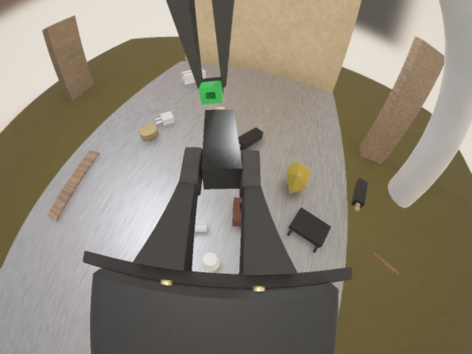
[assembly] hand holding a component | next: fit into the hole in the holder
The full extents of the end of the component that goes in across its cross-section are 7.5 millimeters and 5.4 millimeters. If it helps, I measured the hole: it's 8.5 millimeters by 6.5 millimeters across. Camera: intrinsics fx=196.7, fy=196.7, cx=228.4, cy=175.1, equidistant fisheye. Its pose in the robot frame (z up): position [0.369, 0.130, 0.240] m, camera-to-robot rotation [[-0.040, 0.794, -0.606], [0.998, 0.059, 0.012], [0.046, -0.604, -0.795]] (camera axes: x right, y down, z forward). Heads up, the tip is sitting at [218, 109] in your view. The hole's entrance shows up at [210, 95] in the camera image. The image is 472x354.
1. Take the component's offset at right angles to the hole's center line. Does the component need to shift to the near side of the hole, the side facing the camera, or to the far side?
far
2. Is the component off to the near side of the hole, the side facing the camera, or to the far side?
near
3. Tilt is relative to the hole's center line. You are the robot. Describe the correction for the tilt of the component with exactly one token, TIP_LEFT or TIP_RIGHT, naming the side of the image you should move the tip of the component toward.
TIP_RIGHT
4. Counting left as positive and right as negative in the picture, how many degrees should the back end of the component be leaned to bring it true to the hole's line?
5.7°
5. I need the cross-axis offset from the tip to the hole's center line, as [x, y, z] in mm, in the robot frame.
[0.1, -9.2, -2.0]
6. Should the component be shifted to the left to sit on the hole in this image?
Yes
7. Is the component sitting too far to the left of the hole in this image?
No
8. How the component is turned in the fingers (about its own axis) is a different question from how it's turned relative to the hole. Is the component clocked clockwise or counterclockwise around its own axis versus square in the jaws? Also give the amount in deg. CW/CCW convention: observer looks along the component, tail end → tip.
Unclear from this view: somewhere between 8.0° clockwise and 22.0° counterclockwise. I'd look again from closer, or from another side.
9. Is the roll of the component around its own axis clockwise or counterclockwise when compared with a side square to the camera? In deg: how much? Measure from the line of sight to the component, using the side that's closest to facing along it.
Can't tell exactly from this view: probably between 17.0° clockwise and 13.0° counterclockwise. A closer look or another angle would help.
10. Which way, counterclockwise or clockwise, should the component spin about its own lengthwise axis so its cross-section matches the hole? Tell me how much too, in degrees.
Can't tell exactly from this view: somewhere between 15.0° clockwise and 15.0° counterclockwise. A closer look or another angle would help.
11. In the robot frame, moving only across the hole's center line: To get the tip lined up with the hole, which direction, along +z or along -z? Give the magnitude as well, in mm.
-z, 2 mm
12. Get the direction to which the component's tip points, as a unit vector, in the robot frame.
[-0.99, -0.10, -0.05]
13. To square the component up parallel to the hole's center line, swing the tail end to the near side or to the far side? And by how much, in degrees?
Near side, 0.4°
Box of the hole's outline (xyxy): [204, 91, 215, 99]
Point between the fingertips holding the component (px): [222, 156]
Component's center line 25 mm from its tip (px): [219, 130]
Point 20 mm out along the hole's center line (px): [207, 107]
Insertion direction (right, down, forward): [0.04, -0.75, 0.66]
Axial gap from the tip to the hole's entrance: 27 mm
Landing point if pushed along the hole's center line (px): [221, 94]
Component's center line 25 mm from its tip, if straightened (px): [215, 129]
